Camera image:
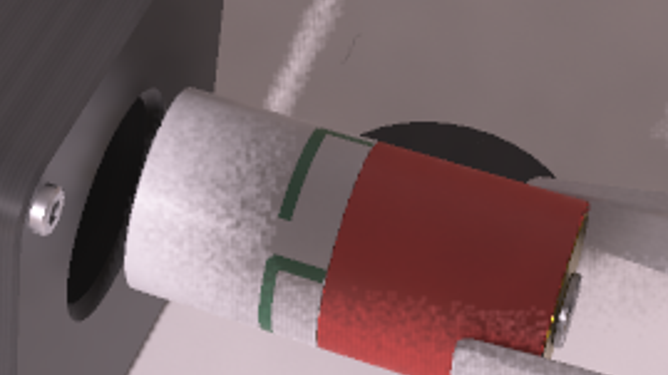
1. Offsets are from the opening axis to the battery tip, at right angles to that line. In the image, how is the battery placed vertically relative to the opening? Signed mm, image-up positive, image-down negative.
+3.9 mm

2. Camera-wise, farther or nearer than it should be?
Farther

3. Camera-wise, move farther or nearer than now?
Nearer

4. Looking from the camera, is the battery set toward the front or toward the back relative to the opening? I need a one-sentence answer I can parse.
It is set toward the back.

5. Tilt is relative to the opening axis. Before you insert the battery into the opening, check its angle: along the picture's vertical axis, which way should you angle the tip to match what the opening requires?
Up
